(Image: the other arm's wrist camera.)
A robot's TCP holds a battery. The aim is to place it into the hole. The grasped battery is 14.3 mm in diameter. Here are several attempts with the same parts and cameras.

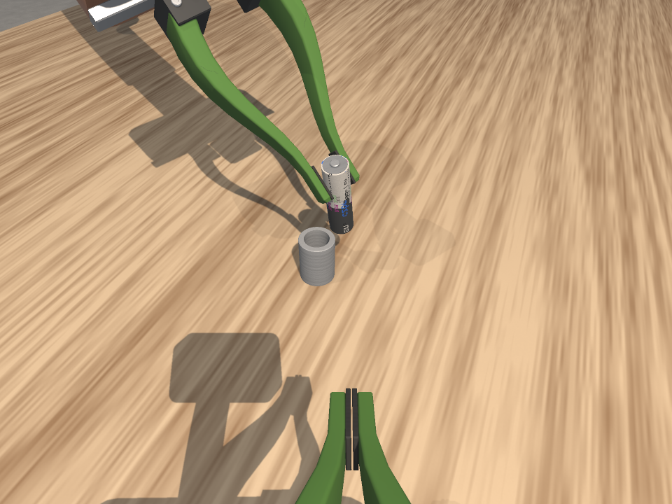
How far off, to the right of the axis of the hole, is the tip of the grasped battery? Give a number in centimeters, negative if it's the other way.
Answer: 1.5
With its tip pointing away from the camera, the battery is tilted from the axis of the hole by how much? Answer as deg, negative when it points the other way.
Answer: 12
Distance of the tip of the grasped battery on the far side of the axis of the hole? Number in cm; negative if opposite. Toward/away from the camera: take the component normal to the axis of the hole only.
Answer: 0.9

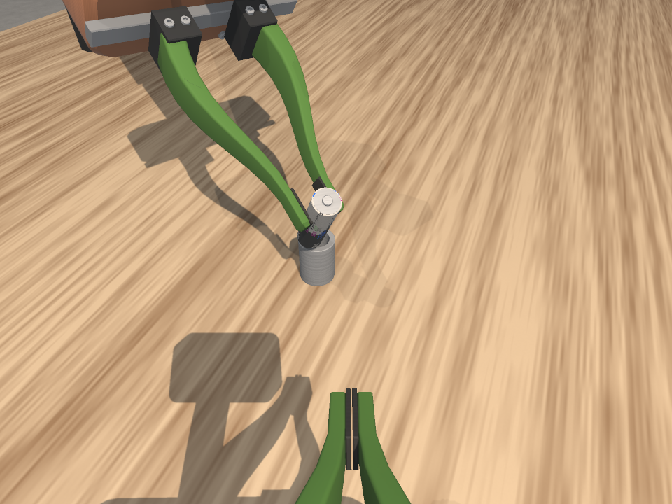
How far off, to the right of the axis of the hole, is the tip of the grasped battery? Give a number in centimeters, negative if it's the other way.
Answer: -0.4
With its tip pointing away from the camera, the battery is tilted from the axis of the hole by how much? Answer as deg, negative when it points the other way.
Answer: 29
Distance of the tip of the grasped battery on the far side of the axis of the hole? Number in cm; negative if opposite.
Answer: -0.6

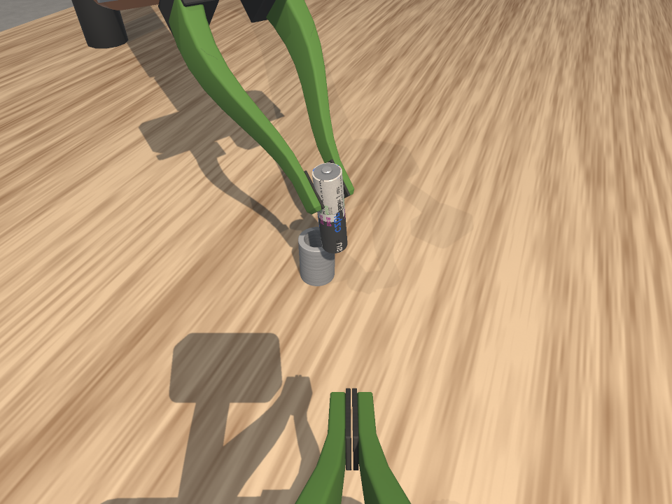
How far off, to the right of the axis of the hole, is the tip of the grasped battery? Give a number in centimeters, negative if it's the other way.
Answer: 1.0
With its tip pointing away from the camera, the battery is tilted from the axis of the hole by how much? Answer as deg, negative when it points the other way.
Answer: 3
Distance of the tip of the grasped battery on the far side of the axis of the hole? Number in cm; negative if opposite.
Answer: -1.2

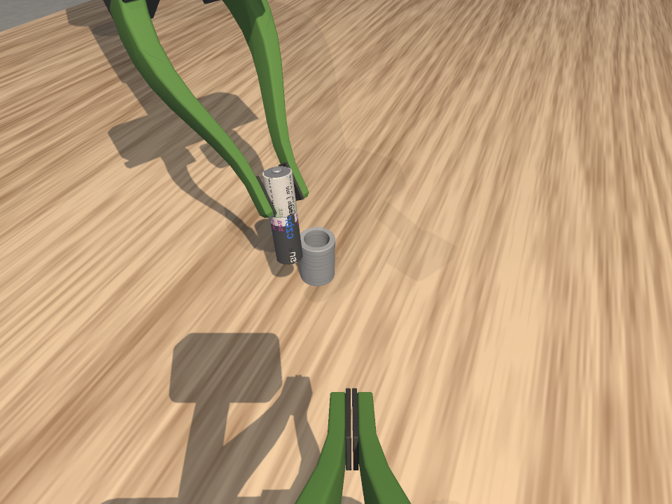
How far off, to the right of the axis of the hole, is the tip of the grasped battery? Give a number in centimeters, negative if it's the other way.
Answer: -1.6
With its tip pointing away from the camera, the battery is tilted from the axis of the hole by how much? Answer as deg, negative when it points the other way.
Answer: -11
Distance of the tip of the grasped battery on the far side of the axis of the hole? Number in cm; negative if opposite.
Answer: -2.0

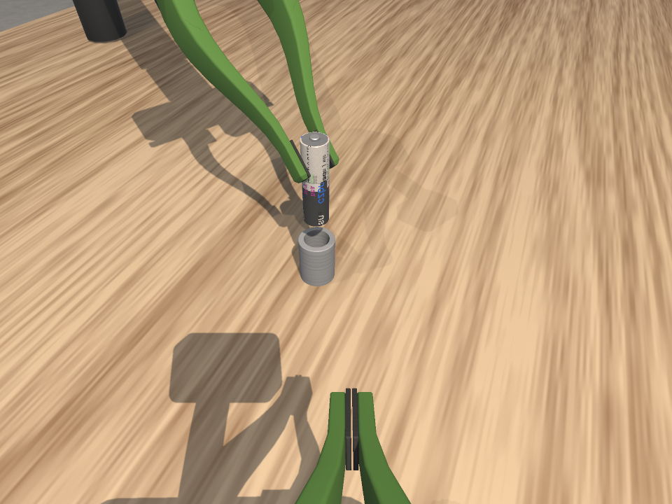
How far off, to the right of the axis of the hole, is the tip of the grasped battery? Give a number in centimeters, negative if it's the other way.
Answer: 0.0
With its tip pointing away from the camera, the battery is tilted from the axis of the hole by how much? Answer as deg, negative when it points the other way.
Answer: 0
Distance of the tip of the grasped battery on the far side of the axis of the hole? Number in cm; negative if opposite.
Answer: 0.0

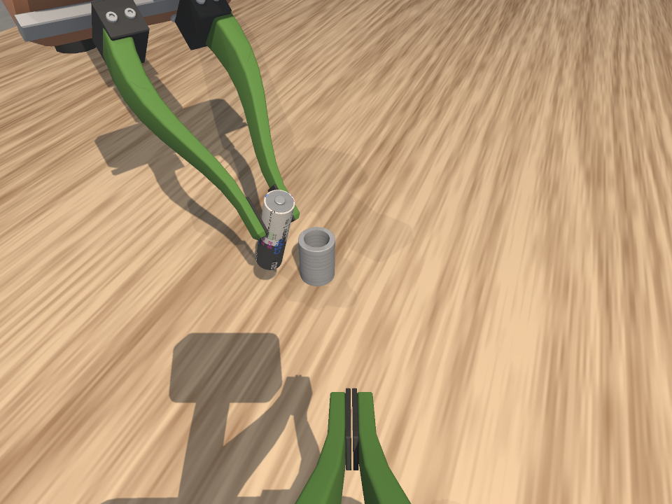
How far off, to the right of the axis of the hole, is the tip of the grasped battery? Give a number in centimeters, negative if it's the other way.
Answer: -2.8
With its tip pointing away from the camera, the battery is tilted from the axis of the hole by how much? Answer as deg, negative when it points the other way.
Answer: 13
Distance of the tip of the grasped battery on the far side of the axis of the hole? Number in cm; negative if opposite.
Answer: -1.6

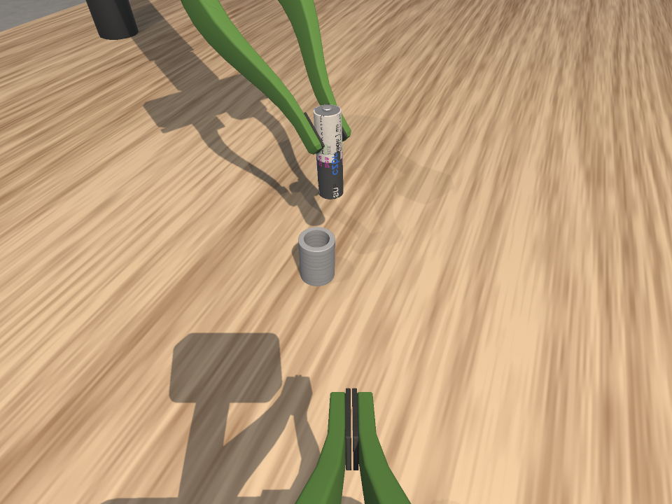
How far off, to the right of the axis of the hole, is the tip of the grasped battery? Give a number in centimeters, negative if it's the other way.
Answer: 0.8
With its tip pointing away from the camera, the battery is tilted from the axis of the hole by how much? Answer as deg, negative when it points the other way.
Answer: -3
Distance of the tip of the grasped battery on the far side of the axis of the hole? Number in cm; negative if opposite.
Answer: 1.7
